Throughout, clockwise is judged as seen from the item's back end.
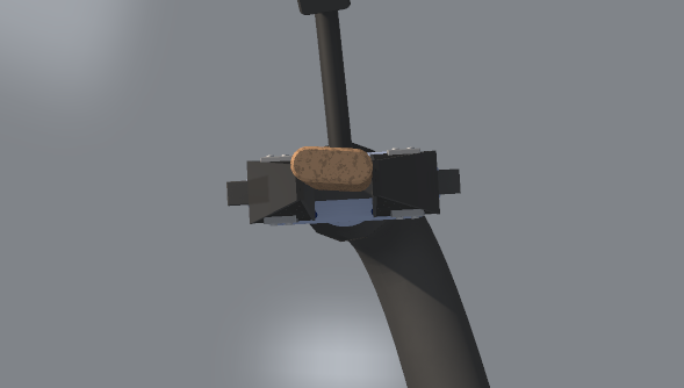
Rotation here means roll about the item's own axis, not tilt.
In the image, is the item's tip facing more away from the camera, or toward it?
Toward

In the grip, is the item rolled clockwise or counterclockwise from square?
Counterclockwise
